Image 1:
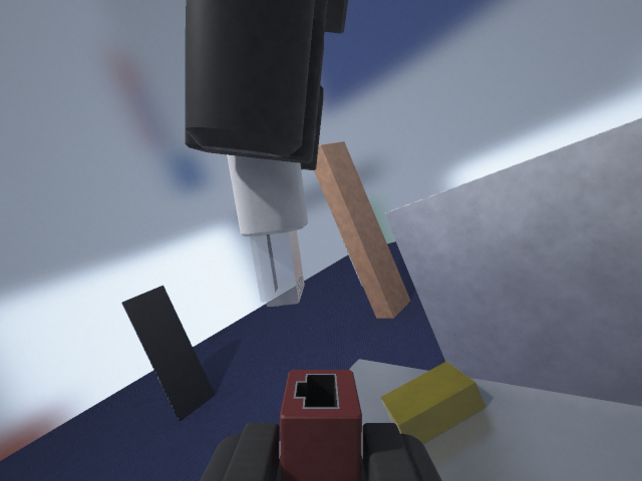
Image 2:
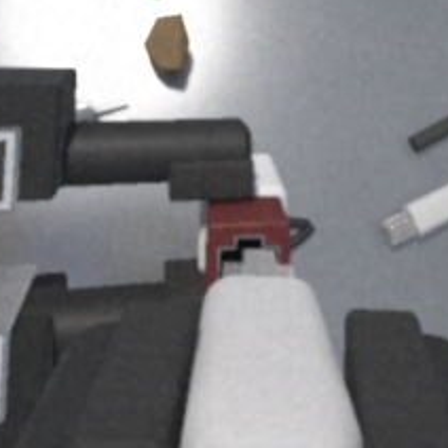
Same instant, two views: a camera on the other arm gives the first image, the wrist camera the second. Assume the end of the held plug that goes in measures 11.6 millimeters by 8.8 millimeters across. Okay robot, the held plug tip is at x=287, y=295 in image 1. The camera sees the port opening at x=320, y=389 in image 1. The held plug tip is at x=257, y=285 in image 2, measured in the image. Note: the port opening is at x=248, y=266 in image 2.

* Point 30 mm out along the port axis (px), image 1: x=320, y=261
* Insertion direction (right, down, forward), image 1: [0.00, 1.00, 0.08]
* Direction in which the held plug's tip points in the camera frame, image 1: [0.13, 0.98, 0.14]
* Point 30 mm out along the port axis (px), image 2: x=263, y=362
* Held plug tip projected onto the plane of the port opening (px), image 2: x=247, y=228
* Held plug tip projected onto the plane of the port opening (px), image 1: x=288, y=390

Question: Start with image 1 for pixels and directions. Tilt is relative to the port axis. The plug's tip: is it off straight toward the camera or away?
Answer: Away, by 3°.

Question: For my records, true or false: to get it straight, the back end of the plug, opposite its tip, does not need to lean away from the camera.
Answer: False

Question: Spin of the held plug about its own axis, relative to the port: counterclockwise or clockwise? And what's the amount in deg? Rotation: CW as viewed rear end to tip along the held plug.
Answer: 2° clockwise

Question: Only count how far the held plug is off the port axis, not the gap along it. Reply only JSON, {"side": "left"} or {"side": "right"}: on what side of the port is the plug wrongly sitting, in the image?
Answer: {"side": "left"}

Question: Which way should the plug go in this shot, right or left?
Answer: It should go right.
